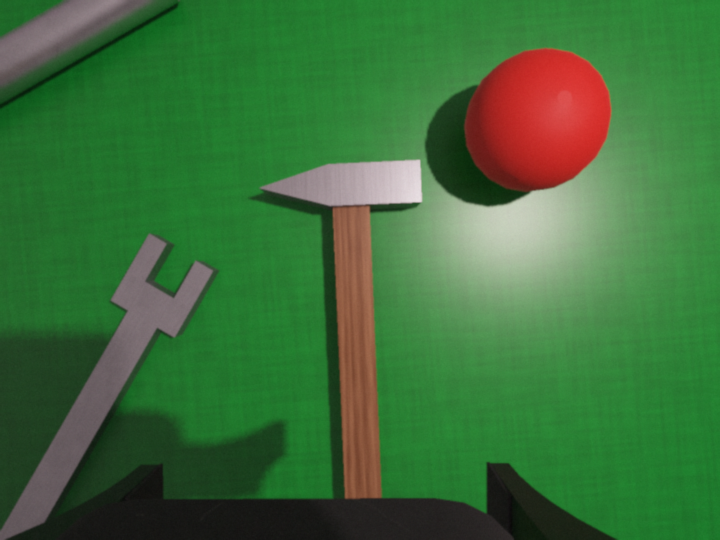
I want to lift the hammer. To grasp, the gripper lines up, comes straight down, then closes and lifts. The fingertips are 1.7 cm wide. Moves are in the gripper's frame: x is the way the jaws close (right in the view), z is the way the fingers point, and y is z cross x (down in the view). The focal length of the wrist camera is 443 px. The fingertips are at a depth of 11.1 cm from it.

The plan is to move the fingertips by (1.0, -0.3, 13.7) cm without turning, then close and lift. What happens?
The fingers miss it, and close on air.
